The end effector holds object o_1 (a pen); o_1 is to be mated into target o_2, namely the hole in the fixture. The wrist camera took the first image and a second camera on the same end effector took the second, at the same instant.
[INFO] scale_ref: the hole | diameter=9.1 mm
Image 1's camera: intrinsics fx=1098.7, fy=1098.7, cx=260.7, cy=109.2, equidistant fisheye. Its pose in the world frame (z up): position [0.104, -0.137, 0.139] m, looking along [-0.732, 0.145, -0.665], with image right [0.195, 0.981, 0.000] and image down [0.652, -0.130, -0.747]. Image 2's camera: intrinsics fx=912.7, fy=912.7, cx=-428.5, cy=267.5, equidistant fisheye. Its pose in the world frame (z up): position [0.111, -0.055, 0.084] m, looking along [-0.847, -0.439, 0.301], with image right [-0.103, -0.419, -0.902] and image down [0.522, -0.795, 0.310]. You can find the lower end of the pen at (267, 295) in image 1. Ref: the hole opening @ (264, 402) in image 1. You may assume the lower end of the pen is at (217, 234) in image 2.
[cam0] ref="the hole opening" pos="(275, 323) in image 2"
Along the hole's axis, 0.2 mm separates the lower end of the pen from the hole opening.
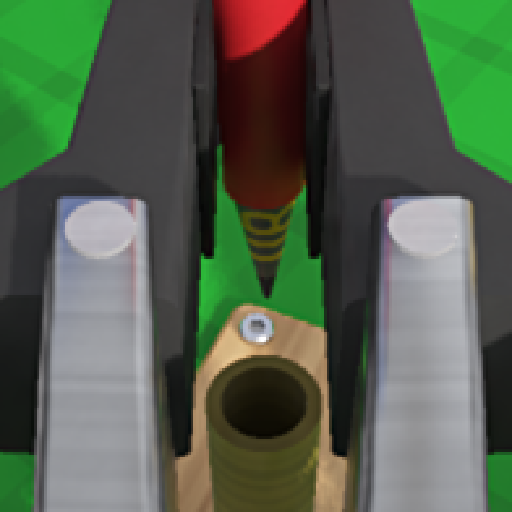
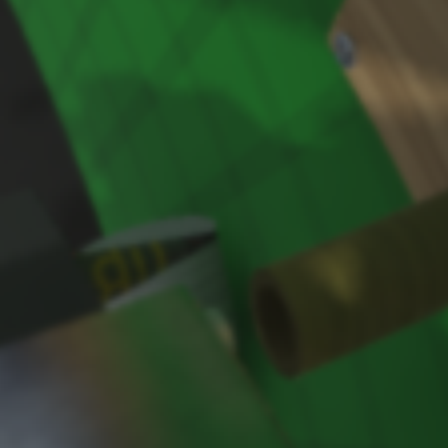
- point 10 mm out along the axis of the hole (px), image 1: (264, 346)
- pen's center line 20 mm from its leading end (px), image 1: (263, 167)
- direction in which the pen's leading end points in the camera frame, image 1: [0.02, 0.76, 0.65]
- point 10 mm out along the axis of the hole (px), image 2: (197, 354)
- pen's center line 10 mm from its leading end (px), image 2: (143, 261)
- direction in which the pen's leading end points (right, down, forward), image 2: [0.89, -0.31, -0.33]
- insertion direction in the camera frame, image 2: [0.90, -0.31, -0.30]
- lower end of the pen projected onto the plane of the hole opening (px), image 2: (218, 234)
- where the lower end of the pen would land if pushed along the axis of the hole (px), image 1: (267, 296)

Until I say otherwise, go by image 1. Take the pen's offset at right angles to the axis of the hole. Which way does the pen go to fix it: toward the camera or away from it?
Toward the camera, 14 mm.

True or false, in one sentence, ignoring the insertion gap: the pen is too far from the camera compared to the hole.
True, it is too far from the camera.

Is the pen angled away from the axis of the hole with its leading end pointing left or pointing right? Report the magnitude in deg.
1 degree right

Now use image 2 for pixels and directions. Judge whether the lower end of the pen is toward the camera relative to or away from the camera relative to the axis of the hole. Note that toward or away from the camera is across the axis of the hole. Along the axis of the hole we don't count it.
away
